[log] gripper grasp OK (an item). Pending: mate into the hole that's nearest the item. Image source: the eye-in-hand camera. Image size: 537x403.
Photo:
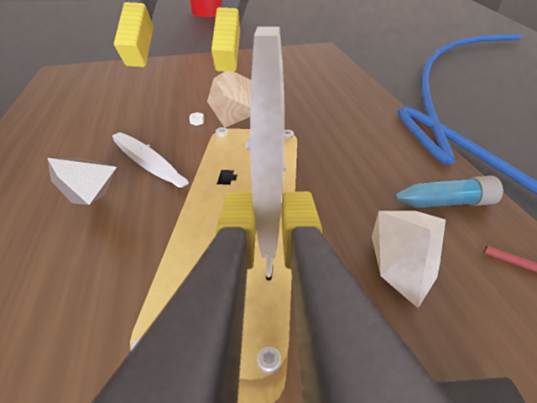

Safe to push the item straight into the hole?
Yes. It's lined up and straight, so slide it straight in.

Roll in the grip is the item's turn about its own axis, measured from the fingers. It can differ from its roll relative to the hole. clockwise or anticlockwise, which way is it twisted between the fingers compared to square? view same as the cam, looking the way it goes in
clockwise

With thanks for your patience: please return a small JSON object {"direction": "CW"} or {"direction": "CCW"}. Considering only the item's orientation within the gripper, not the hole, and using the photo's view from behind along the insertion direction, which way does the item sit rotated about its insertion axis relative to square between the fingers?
{"direction": "CW"}
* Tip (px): (269, 270)
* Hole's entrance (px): (269, 271)
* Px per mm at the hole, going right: 2.8
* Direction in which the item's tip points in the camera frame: [0.01, 0.73, 0.68]
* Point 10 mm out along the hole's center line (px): (269, 254)
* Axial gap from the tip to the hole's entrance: 1 mm
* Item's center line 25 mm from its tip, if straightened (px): (268, 222)
